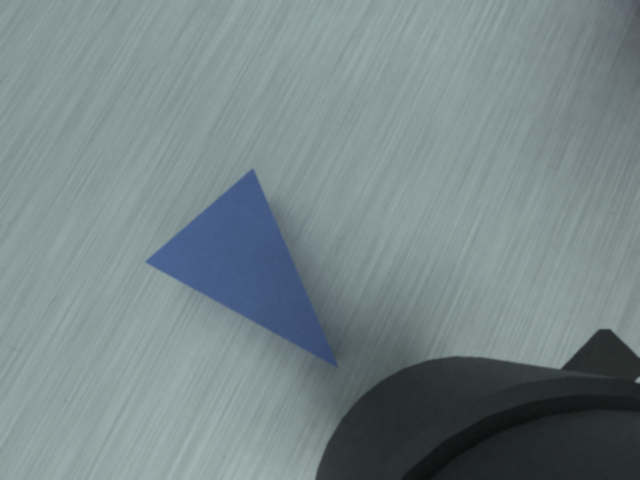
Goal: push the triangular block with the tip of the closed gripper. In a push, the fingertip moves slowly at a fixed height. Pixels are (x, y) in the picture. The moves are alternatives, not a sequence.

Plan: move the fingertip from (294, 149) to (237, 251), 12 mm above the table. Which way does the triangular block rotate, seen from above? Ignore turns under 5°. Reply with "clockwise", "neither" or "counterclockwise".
counterclockwise

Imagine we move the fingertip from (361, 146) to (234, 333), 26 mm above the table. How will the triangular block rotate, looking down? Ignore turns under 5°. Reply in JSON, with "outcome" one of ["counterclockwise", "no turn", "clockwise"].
{"outcome": "clockwise"}

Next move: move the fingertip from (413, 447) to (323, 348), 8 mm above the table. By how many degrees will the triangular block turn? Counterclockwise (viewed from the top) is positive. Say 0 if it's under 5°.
0

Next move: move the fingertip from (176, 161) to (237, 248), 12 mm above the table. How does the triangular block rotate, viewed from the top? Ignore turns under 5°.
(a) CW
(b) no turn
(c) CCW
b

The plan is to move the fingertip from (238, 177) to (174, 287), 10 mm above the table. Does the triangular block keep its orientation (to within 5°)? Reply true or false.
false

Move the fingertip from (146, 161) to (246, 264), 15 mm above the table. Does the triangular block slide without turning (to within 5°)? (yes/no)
yes
